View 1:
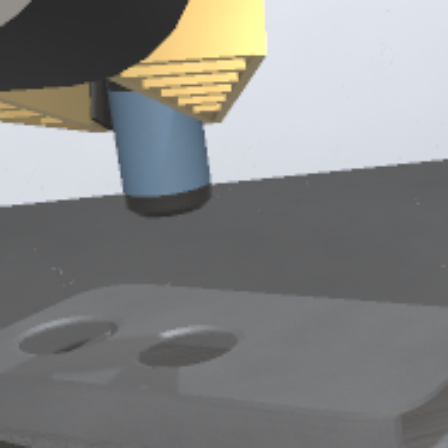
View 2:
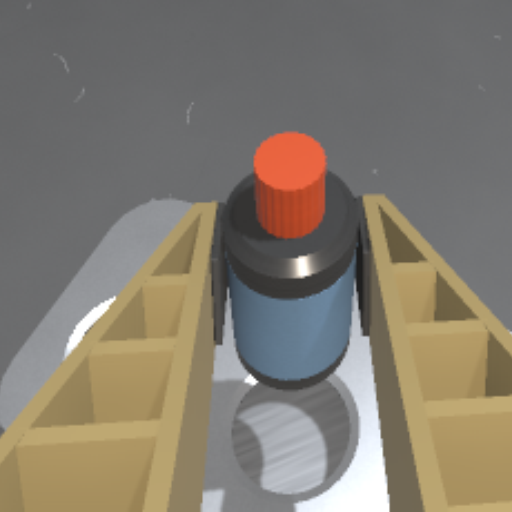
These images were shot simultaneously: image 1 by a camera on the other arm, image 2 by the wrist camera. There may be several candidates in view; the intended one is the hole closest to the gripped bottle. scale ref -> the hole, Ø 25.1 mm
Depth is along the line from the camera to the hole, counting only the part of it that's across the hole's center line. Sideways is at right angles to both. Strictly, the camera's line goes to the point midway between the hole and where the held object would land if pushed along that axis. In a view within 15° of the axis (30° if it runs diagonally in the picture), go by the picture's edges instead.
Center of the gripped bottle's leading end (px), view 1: (170, 208)
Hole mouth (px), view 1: (188, 345)
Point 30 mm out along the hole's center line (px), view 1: (172, 236)
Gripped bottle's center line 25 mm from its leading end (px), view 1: (156, 112)
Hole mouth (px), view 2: (291, 426)
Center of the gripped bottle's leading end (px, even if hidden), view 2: (292, 337)
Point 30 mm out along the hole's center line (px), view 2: (289, 359)
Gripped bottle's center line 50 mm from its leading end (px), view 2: (289, 170)
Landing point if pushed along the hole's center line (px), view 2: (294, 424)
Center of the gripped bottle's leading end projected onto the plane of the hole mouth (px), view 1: (191, 344)
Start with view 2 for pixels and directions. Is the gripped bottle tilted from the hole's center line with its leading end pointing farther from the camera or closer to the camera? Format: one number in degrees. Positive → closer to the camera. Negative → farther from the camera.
0
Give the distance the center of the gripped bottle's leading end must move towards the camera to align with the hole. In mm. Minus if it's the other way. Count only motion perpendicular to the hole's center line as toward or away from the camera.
0.4
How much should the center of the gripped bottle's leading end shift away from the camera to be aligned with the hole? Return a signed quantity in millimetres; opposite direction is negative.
-0.4
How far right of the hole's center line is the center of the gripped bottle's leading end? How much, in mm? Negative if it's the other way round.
0.7
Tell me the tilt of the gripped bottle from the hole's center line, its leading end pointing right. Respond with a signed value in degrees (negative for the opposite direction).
0
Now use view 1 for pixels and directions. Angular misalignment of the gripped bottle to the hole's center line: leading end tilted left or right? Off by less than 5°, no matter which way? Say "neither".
neither
